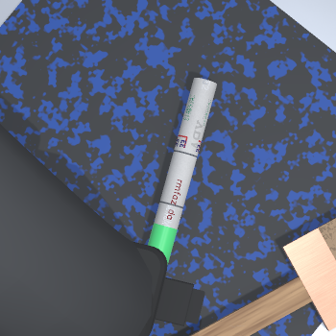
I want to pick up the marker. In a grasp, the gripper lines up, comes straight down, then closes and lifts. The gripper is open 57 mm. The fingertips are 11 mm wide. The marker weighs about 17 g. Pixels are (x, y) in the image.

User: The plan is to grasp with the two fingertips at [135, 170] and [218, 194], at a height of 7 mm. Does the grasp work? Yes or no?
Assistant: Yes
